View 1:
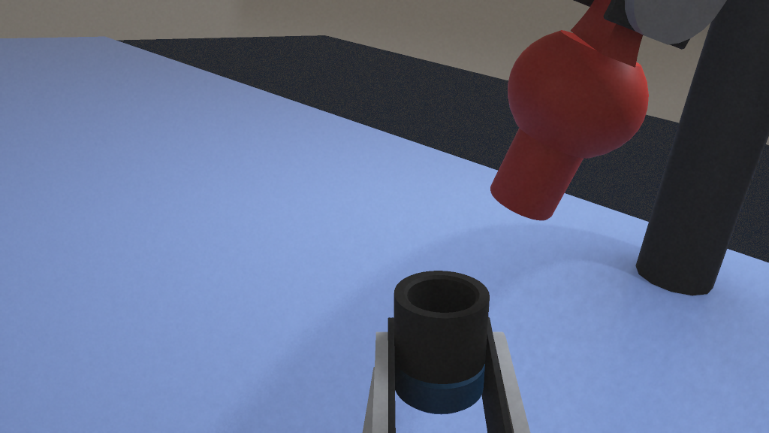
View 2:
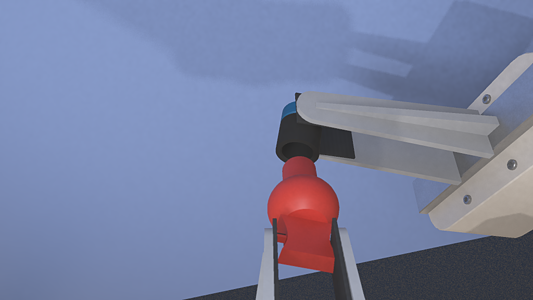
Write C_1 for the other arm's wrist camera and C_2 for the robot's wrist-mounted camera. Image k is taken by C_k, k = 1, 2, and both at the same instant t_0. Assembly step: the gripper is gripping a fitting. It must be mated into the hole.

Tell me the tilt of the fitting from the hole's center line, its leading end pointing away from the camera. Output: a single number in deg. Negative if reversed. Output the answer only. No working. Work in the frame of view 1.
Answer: 0

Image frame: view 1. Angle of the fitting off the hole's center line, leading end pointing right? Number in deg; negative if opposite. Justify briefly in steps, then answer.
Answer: Leading end at (519, 202)
30 mm back along its center line: (594, 60)
If it were straight, that would be at (533, 47)
The difference has a component of 62.2 px right
At about 5.76 px/mm, that's 62.2 / 5.76 = 10.8 mm
Its tail end leans asin(10.8 / 30) = 21° that way, so its leading end points left
Answer: -21

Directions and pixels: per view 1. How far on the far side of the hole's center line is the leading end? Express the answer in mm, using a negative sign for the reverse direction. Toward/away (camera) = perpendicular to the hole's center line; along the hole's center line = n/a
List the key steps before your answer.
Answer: View 1: leading end at (519, 202), hole at (441, 292)
View 2: leading end at (298, 169), hole at (297, 153)
Let g be the gap along the axis, d the offset away from view 1's camera, and s the offset to the right in view 1
s ≈ 14.5 mm
In view 1 it looks 18.3 mm out along the axis: 0.87 g + 0.49 d - 0.03 s = 18.3
In view 2 it looks 1.6 mm across the axis (right is positive): -0.93 d + 0.37 s = 1.6
Solving: g = 19.3 mm, d = 4.0 mm
Answer: +4.0
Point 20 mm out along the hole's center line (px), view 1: (444, 202)
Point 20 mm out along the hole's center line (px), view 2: (291, 190)
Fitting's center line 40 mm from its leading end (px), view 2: (306, 242)
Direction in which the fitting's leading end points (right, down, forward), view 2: [0.00, -0.55, 0.83]
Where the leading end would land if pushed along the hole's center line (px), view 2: (304, 132)
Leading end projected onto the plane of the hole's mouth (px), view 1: (512, 288)

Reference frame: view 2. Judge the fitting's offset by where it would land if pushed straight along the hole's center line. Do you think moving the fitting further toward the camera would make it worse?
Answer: Yes

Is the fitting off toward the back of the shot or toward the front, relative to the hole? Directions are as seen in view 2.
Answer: Toward the front
